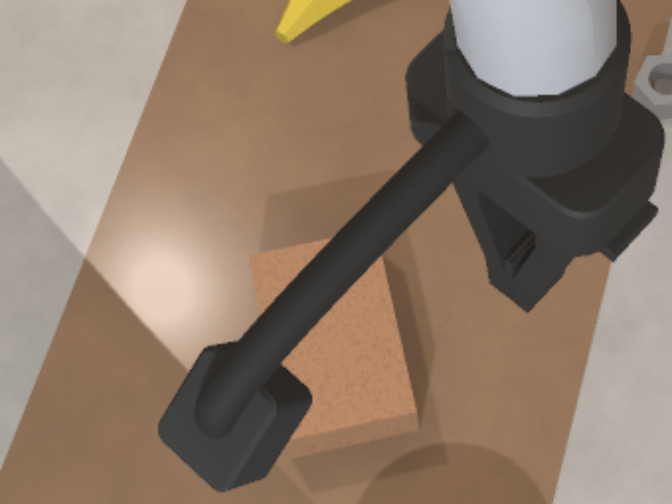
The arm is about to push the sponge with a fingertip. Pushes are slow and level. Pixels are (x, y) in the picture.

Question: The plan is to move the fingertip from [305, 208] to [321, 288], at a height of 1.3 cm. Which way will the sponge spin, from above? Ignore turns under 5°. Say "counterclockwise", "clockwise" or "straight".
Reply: straight
